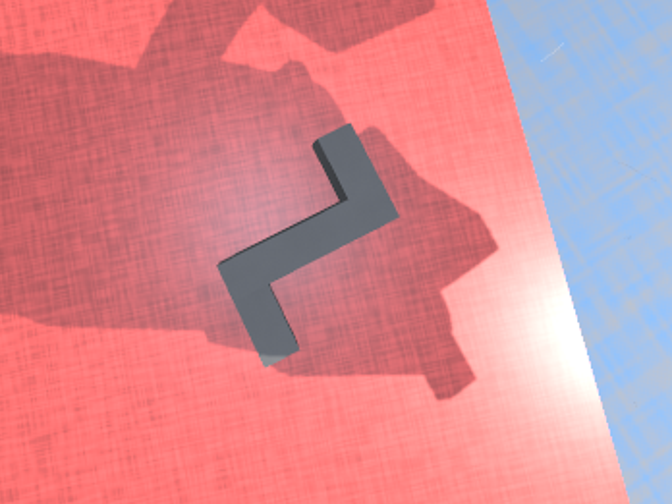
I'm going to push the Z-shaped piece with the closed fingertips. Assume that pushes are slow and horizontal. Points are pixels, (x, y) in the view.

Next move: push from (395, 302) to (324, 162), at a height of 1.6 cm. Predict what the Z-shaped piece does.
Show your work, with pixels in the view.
In the view, it goes mostly up.
The center of mass is at (306, 240).
The push's line passes right of the center of mass.
Pushing up, right of the center of mass, turns it counterclockwise.
Answer: It slides, and turns counterclockwise by about 50° (seen from above).
